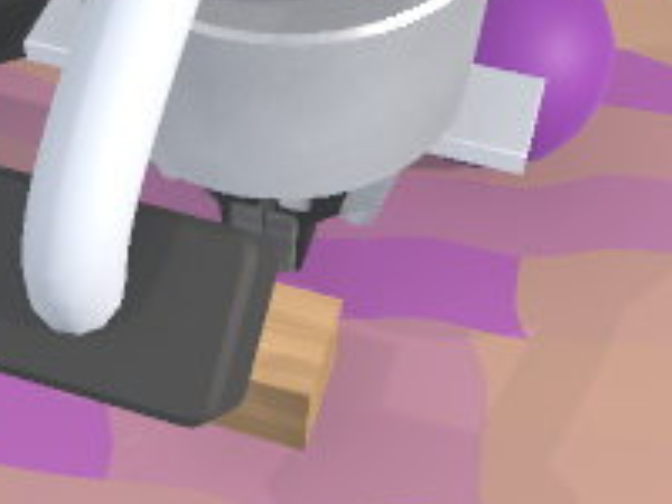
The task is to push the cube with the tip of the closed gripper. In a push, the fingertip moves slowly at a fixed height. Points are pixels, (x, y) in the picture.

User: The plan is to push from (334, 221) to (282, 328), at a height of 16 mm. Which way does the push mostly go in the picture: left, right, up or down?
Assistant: down

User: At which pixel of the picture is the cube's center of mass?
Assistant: (268, 361)

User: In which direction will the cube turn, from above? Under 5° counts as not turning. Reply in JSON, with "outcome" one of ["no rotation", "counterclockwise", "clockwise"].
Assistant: {"outcome": "no rotation"}
